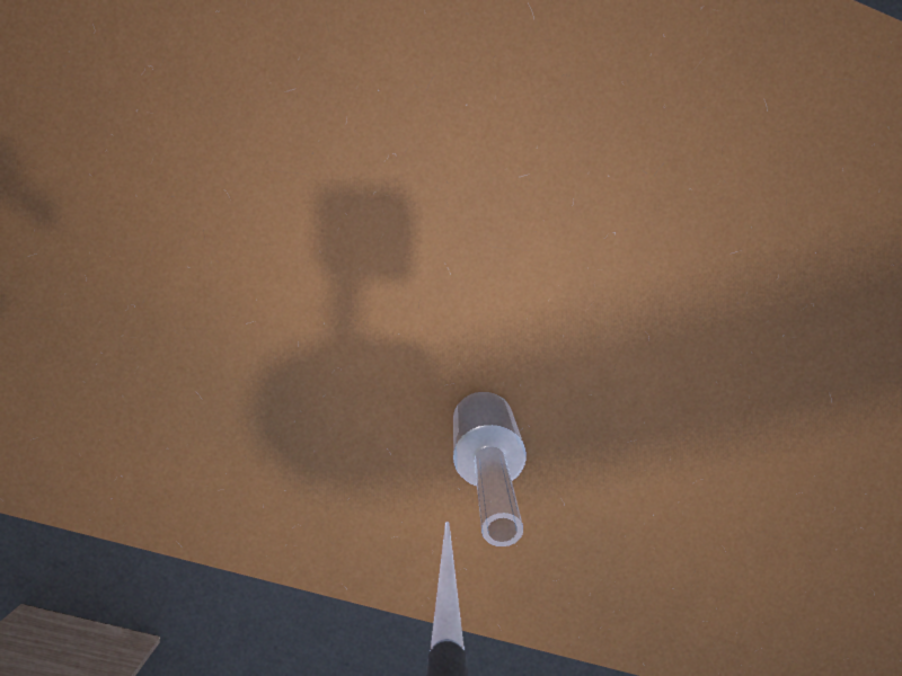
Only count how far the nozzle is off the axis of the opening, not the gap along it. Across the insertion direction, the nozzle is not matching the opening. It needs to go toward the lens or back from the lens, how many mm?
Back from the lens, 37.4 mm.
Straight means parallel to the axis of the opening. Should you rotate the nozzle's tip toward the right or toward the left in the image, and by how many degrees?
Toward the right, 2.5°
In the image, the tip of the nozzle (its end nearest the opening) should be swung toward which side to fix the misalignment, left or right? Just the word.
right
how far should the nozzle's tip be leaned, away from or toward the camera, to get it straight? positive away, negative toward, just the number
-17.3°
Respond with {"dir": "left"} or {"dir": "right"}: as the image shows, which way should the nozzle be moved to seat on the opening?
{"dir": "right"}
